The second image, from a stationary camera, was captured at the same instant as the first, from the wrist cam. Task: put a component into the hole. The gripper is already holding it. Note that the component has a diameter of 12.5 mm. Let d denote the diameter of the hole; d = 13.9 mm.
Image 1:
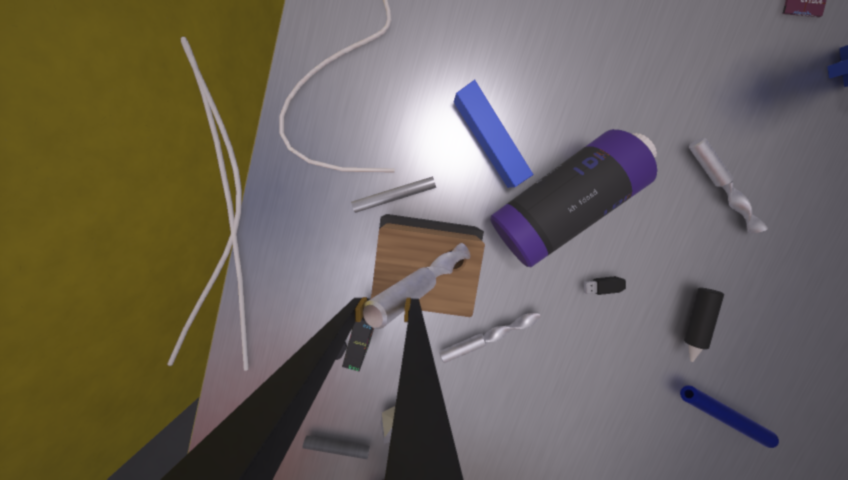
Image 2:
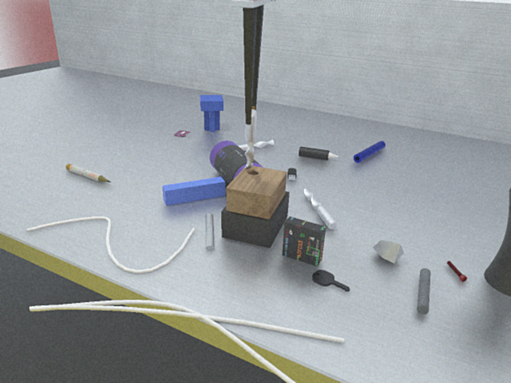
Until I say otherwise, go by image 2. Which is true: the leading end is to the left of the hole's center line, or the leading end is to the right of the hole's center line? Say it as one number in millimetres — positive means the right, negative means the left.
-6.0

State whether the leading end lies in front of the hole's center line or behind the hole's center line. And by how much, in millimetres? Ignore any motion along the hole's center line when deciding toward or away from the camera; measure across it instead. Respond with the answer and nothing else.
behind, 8.0 mm

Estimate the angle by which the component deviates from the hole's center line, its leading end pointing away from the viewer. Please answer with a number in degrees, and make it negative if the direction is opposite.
29

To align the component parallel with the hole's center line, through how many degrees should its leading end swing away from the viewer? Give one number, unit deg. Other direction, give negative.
-29

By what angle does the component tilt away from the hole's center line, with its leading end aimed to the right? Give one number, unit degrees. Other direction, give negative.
-1
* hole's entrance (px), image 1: (454, 260)
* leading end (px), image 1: (464, 250)
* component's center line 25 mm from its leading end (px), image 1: (450, 261)
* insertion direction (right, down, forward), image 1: [0.01, -0.15, 0.99]
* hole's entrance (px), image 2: (253, 172)
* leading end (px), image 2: (249, 167)
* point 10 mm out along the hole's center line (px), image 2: (253, 165)
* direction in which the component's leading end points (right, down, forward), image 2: [-0.04, 0.55, 0.83]
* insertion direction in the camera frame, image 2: [-0.03, 0.89, 0.46]
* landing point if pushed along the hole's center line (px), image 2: (249, 169)
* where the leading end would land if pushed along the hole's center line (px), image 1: (464, 249)

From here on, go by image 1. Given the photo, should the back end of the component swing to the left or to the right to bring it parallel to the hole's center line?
right

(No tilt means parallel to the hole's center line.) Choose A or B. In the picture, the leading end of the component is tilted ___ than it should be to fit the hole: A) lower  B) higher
B

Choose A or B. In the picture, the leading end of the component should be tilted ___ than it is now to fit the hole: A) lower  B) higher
A
